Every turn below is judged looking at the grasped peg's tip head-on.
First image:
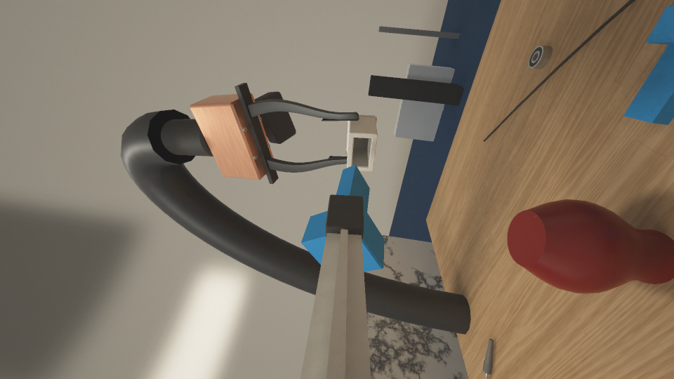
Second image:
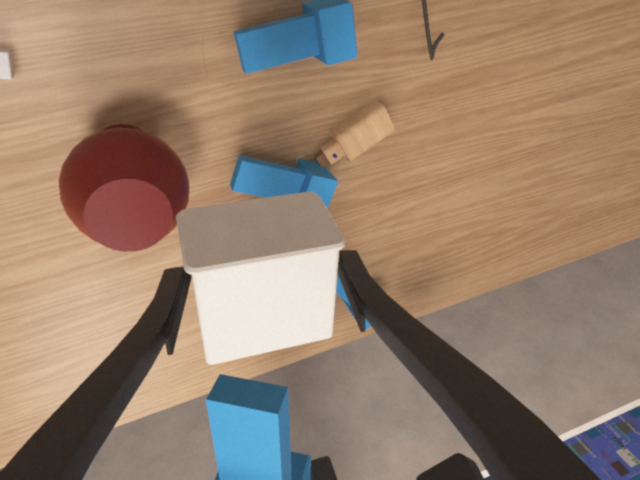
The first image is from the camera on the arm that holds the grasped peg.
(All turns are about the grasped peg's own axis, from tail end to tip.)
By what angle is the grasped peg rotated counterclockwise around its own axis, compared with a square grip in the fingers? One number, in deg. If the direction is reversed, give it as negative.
-31.4
